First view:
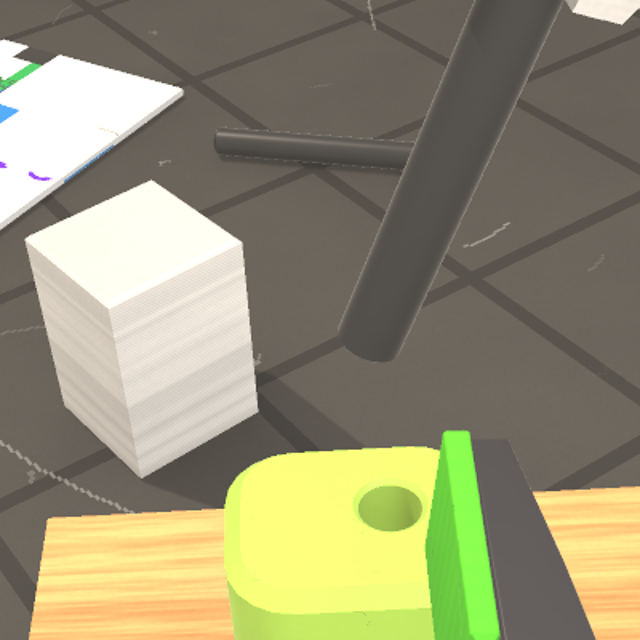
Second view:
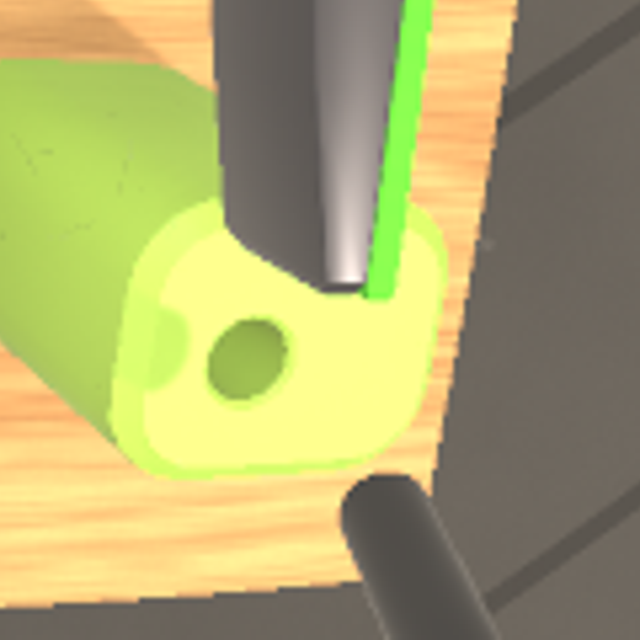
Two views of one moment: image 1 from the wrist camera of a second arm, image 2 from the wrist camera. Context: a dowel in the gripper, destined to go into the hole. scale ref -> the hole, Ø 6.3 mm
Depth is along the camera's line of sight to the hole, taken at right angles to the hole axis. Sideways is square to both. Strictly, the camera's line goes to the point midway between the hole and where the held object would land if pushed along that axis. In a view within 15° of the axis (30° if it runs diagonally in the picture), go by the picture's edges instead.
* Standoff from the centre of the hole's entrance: 16 mm
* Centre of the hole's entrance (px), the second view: [250, 362]
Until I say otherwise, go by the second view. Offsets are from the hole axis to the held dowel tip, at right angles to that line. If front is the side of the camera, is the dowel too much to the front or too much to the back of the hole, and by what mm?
Too much to the back, 4 mm.
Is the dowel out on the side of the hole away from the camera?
Yes
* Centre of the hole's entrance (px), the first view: [390, 504]
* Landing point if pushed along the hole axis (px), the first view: [368, 473]
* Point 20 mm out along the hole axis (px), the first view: [390, 344]
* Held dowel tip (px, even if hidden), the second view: [382, 509]
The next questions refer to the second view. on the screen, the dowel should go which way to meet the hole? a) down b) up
b
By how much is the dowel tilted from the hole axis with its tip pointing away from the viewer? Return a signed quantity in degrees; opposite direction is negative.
+17
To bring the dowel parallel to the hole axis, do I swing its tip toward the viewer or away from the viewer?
Toward
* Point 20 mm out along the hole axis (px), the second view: [397, 470]
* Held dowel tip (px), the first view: [366, 345]
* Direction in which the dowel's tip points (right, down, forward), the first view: [-0.28, 0.70, 0.66]
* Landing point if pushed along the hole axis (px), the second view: [264, 418]
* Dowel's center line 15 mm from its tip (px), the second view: [427, 607]
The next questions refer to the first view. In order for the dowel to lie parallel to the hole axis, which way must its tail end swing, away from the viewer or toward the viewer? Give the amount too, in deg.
Toward, 2°
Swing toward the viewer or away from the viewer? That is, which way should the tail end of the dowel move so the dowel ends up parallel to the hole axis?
Toward
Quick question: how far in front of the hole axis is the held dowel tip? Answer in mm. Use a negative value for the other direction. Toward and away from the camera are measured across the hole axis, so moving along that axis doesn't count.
-4
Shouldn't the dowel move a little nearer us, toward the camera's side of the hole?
Yes
